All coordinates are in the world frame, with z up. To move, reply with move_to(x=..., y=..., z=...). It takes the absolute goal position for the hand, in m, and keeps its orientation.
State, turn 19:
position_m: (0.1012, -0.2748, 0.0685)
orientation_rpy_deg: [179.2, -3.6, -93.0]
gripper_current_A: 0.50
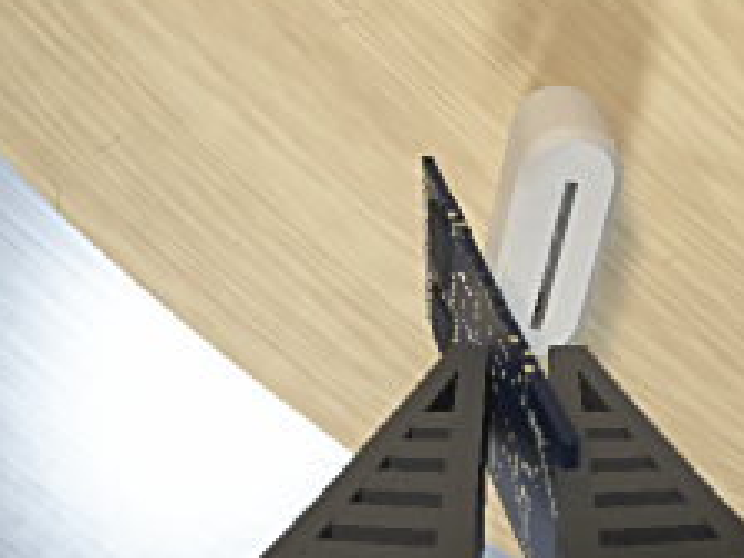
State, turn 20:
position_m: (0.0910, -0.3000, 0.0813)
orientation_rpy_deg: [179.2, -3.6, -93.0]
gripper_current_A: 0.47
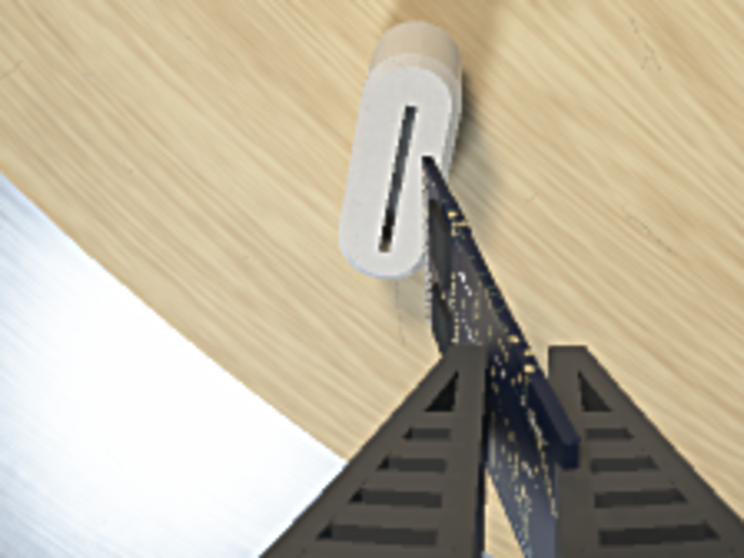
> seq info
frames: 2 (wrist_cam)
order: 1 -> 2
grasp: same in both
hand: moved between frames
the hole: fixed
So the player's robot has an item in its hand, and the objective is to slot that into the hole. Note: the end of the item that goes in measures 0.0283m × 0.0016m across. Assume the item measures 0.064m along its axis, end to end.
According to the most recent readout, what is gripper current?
0.47 A
